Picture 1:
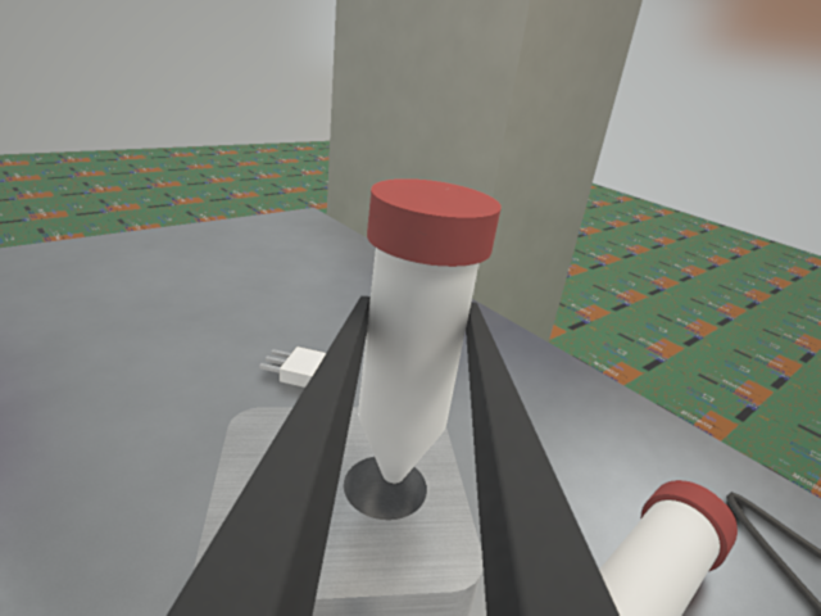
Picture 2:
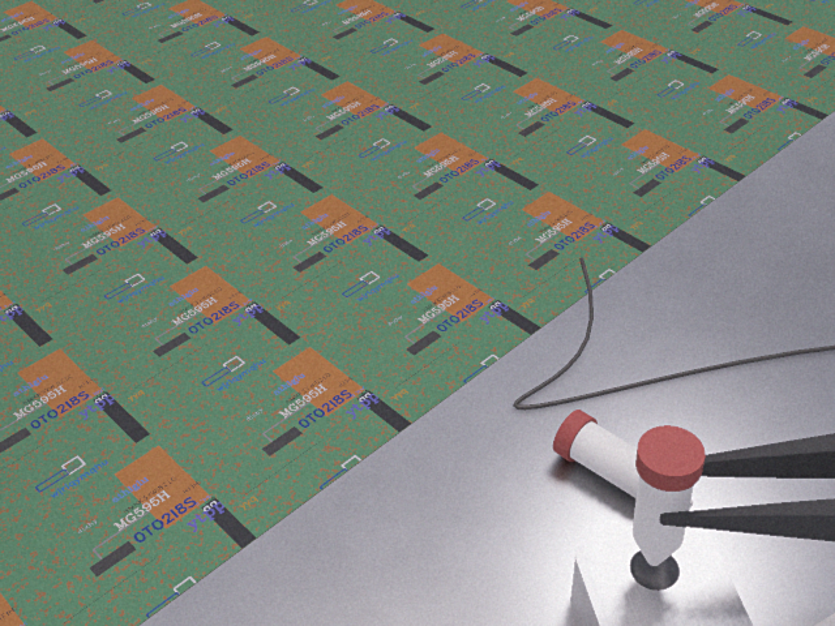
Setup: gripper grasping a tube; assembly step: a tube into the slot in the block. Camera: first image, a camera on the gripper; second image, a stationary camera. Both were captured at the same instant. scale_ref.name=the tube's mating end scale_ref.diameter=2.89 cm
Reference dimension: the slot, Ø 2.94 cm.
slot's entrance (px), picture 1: (385, 485)
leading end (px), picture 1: (393, 475)
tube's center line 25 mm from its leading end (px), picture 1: (402, 417)
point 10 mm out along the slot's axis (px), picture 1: (388, 464)
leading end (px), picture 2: (653, 560)
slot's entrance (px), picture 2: (654, 568)
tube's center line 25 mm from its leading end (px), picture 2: (657, 535)
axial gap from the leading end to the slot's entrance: 4.7 mm
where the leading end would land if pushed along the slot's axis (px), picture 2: (652, 565)
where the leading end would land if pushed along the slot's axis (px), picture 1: (392, 485)
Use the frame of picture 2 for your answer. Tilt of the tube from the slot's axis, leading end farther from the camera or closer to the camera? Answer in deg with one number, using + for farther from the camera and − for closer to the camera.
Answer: -0.4
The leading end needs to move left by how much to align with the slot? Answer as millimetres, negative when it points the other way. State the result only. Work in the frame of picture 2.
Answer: -1.4
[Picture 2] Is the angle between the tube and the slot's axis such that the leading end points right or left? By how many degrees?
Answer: 1.5° right
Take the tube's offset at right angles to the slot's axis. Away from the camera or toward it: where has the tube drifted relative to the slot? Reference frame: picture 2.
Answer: Away from it
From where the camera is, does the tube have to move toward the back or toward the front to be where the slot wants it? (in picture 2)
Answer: front
